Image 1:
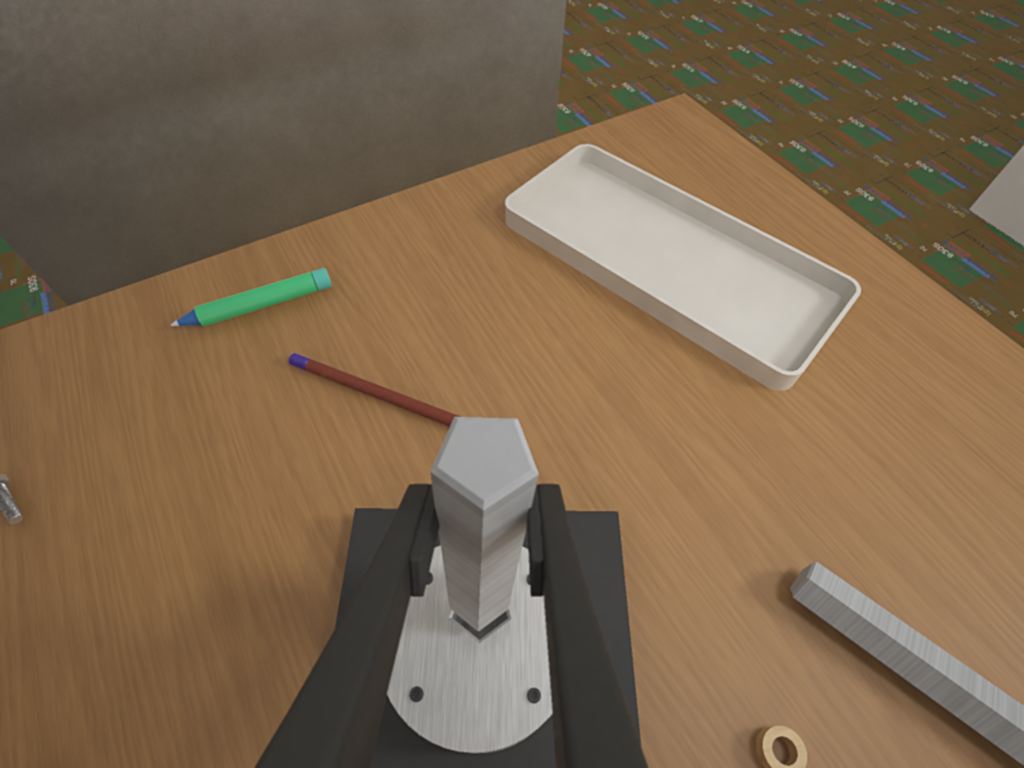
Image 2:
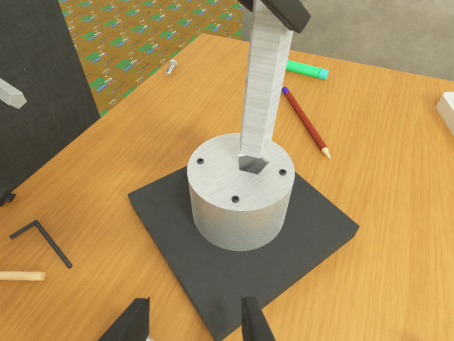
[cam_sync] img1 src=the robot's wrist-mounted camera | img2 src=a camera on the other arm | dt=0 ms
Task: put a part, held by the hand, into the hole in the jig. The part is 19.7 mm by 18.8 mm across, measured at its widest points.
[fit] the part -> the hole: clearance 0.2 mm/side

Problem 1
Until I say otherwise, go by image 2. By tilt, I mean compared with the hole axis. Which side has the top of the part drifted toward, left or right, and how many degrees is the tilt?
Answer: Right, 2°
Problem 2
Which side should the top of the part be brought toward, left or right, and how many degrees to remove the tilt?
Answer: Left, 2°
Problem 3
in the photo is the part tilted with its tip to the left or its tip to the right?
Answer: left
